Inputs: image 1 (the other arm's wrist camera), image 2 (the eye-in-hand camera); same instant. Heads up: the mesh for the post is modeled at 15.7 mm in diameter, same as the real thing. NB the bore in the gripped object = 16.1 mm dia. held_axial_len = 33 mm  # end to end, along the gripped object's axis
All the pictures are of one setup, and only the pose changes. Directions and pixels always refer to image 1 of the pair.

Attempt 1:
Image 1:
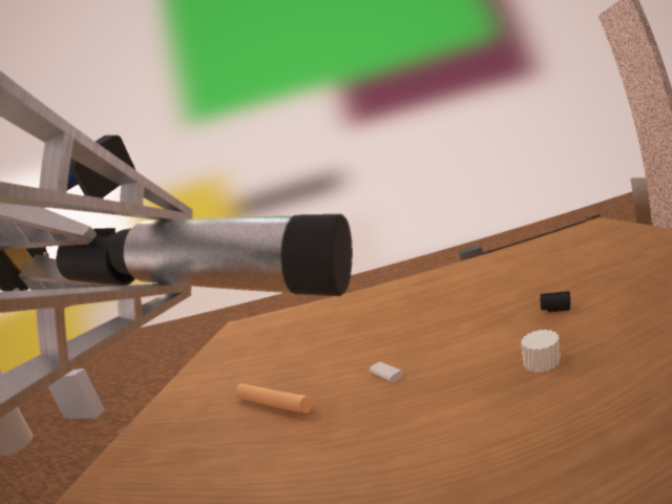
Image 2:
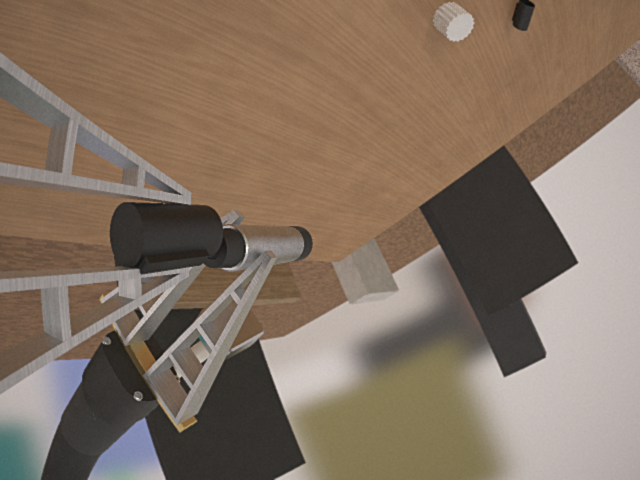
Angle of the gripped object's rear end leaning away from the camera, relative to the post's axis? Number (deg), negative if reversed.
-3
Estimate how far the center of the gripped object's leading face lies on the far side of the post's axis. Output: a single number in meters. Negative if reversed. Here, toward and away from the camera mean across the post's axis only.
0.006
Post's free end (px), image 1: (113, 250)
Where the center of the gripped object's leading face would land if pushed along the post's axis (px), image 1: (126, 259)
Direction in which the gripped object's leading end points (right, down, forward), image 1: [0.98, 0.00, -0.21]

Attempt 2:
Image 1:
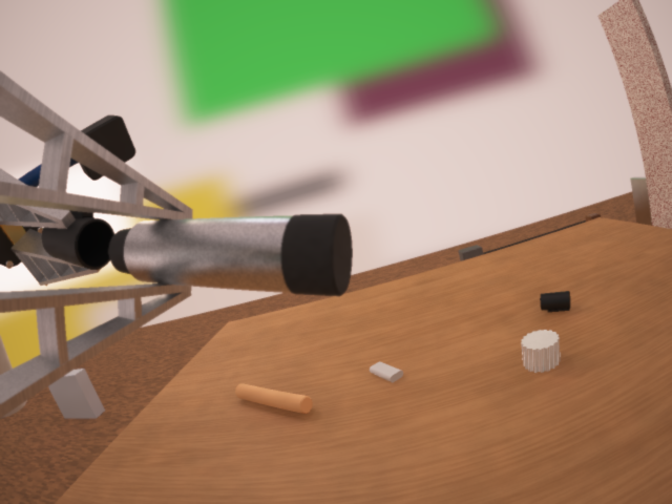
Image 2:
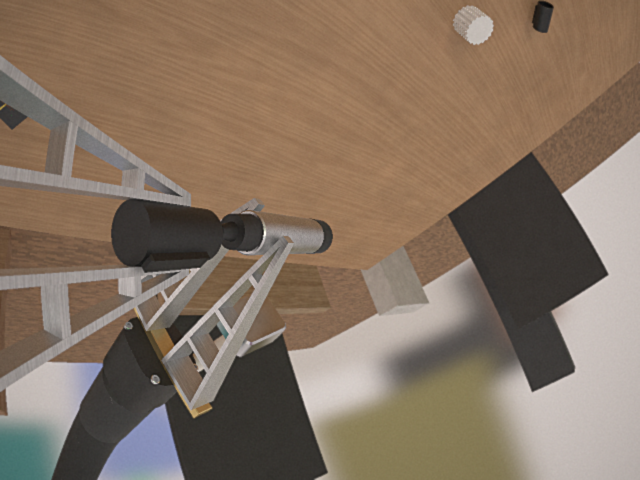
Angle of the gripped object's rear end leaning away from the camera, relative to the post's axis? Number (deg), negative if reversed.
5
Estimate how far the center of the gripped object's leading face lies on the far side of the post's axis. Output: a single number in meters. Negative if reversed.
0.000
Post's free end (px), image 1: (113, 250)
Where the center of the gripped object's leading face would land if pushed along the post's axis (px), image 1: (112, 244)
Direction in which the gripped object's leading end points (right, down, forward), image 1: [0.93, 0.10, -0.35]

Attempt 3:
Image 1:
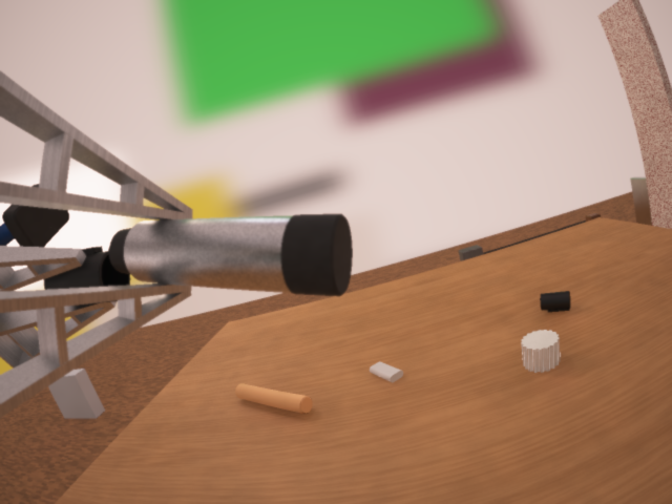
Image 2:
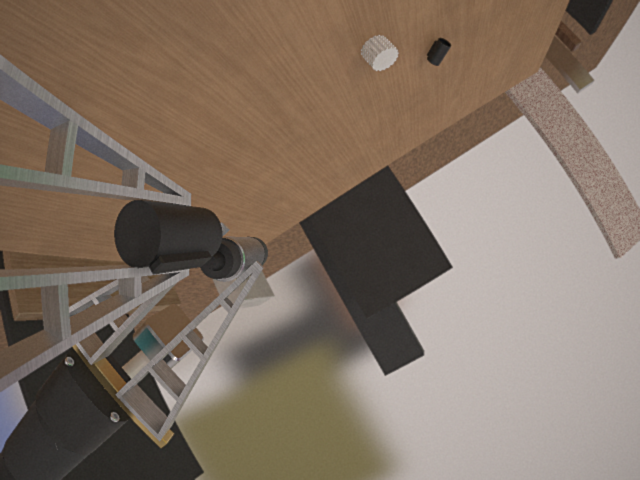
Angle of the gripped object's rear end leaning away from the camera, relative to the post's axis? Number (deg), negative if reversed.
-10
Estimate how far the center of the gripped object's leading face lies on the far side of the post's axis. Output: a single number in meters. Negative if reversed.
0.006
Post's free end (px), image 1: (113, 250)
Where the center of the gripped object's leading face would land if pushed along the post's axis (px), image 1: (124, 276)
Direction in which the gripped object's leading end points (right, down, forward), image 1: [0.99, -0.14, -0.08]

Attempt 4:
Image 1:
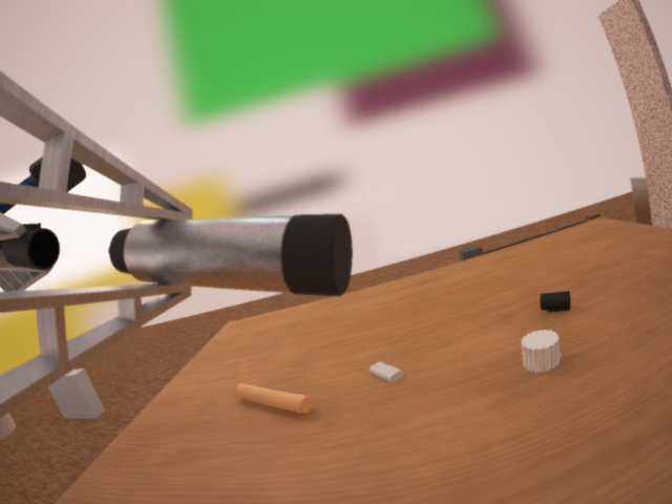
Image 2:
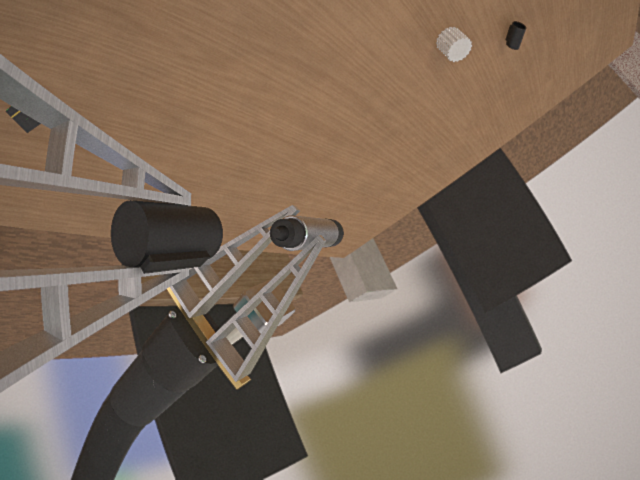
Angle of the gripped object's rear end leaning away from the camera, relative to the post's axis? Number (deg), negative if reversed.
0
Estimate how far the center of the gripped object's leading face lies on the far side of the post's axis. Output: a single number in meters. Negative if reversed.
0.000
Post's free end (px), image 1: (113, 250)
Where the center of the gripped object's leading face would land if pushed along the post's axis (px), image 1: (112, 251)
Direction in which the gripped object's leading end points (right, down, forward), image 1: [0.96, 0.01, -0.27]

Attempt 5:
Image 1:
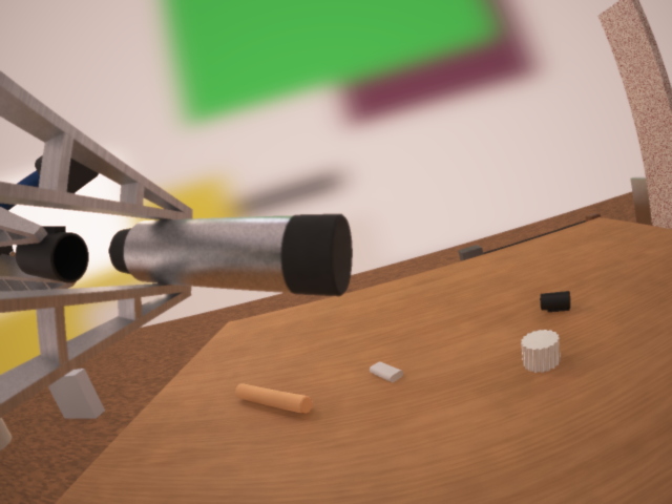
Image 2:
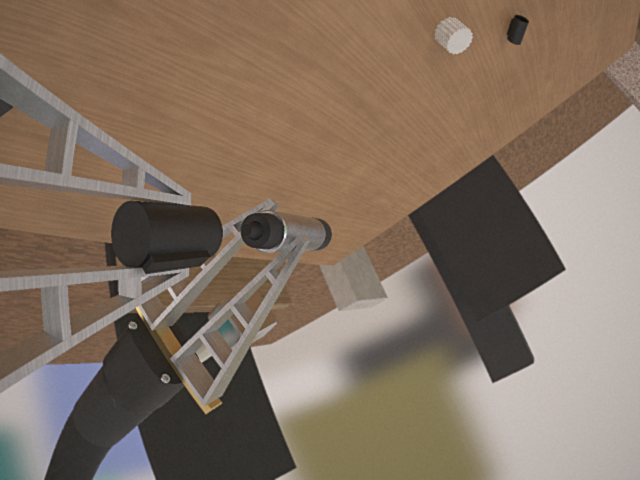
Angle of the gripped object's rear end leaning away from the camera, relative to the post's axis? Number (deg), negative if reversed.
-2
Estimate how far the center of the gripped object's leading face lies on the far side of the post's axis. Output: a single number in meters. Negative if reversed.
-0.005
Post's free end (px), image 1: (113, 250)
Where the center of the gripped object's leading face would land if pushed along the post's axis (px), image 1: (100, 259)
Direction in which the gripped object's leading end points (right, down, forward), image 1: [0.97, 0.03, -0.24]
